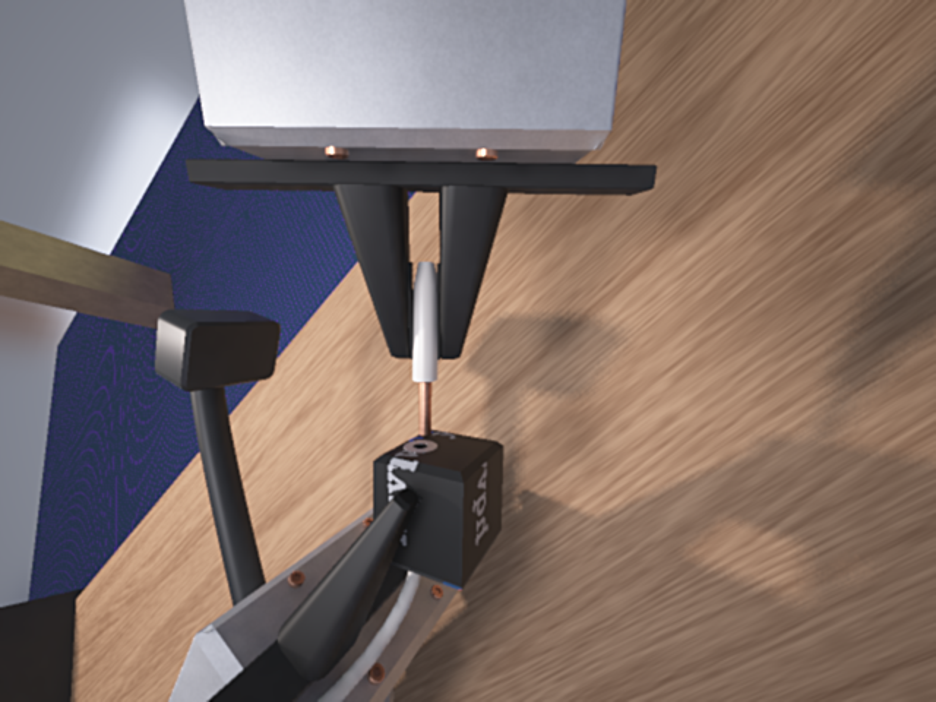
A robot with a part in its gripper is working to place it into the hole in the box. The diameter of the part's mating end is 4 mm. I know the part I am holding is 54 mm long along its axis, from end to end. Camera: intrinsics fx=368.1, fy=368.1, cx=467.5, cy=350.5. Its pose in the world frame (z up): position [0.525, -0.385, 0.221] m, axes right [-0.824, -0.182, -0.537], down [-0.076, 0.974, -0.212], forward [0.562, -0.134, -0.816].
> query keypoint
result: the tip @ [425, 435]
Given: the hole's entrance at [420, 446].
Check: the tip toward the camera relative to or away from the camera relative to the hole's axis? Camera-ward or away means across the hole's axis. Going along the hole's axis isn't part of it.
Away
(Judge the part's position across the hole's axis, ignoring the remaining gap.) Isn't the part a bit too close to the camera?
No
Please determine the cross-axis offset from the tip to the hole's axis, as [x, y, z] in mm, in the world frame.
[-5.1, 2.3, 7.6]
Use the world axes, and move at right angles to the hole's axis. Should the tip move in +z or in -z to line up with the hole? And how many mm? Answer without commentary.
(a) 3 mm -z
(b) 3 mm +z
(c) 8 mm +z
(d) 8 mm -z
c
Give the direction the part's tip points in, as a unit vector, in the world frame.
[0.00, 0.96, -0.29]
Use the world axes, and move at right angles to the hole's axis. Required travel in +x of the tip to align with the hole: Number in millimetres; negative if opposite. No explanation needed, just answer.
-5
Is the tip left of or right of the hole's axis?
Right
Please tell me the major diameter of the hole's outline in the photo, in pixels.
15
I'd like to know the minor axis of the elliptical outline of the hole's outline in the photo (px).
5
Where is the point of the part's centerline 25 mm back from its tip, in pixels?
[425, 357]
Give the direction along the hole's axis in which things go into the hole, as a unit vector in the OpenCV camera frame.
[-0.02, 0.99, 0.11]
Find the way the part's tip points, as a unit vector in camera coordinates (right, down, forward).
[-0.02, 0.99, 0.11]
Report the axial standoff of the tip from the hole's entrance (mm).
0
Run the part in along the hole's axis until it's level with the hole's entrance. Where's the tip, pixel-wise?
[425, 435]
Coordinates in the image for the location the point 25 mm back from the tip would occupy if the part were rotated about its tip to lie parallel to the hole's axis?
[425, 357]
